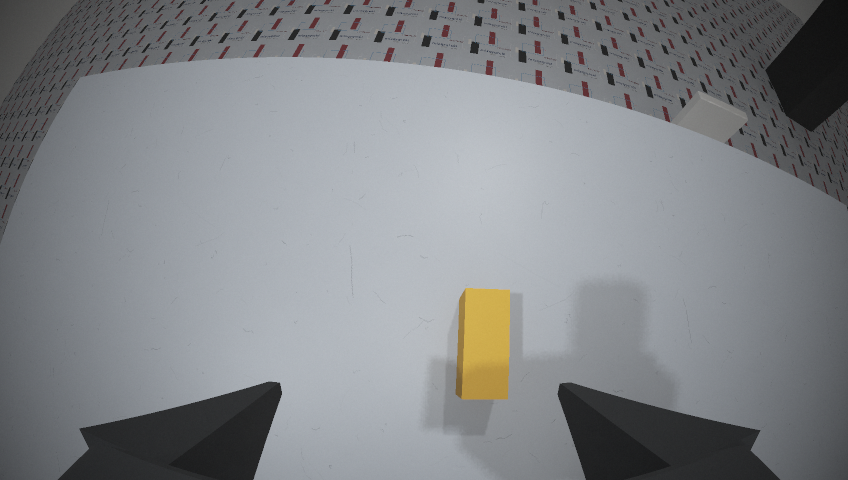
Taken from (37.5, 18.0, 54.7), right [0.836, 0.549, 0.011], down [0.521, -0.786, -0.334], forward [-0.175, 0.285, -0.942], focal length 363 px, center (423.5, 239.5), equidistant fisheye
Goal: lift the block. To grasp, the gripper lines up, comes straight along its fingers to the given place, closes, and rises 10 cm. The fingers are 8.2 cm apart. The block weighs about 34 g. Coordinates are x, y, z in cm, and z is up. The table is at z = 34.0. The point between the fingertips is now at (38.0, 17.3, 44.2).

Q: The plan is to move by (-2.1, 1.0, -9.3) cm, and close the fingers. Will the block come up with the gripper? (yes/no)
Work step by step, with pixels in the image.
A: Open fingertips: (323, 341) and (473, 343)
Their height above the table: 0.9 cm
Way in: a finger hits the block at (485, 369).
Answer: no

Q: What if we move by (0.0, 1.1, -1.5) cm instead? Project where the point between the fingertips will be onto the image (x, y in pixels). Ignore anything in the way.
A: (439, 363)

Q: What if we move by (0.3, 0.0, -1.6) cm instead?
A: (428, 396)

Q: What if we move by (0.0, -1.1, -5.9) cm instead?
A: (406, 403)

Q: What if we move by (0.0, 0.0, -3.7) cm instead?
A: (419, 387)

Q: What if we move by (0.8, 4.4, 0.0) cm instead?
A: (522, 285)

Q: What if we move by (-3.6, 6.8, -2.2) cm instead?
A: (439, 187)

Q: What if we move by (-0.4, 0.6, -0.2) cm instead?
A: (419, 369)

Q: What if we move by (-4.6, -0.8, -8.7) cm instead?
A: (338, 343)
